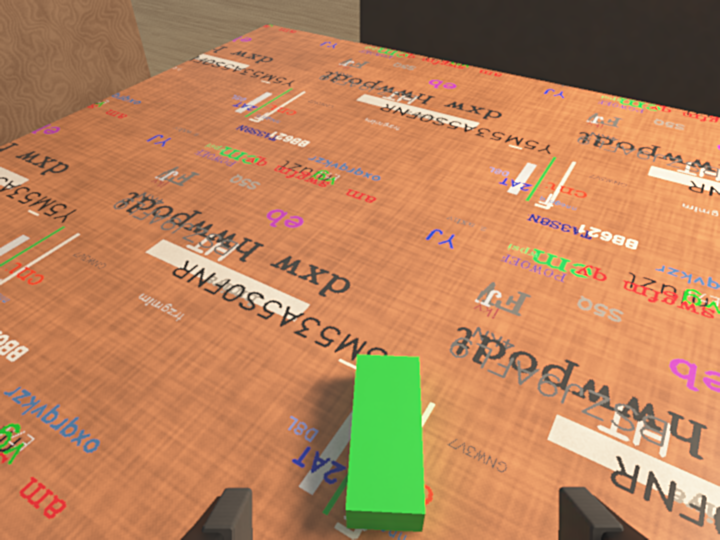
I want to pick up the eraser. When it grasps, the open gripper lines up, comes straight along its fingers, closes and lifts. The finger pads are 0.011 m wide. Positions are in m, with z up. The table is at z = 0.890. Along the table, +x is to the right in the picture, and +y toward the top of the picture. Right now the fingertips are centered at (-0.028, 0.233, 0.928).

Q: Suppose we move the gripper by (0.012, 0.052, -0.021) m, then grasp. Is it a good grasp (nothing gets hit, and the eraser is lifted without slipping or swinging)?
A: No.

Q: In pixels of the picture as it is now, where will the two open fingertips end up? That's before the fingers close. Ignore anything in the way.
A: (321, 386) and (537, 385)

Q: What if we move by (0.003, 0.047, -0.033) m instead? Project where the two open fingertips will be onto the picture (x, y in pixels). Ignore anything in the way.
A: (296, 420) and (507, 420)

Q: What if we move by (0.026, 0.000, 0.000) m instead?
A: (361, 515) and (666, 514)

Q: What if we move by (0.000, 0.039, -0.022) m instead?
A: (280, 421) and (507, 420)

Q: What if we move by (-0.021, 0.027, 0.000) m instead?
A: (191, 416) and (454, 415)
